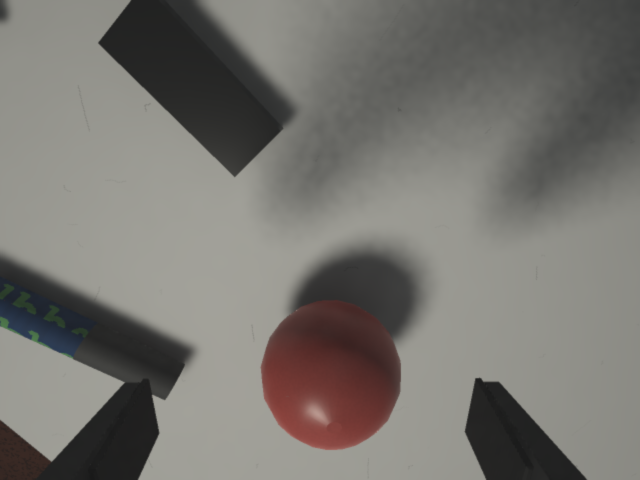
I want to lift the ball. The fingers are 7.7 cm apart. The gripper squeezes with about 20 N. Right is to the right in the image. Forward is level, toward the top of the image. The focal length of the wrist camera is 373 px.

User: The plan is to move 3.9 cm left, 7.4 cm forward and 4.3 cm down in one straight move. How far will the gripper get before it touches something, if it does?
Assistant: All the way

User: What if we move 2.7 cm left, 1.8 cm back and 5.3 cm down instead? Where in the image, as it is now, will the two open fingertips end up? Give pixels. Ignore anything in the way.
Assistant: (148, 338) and (343, 338)
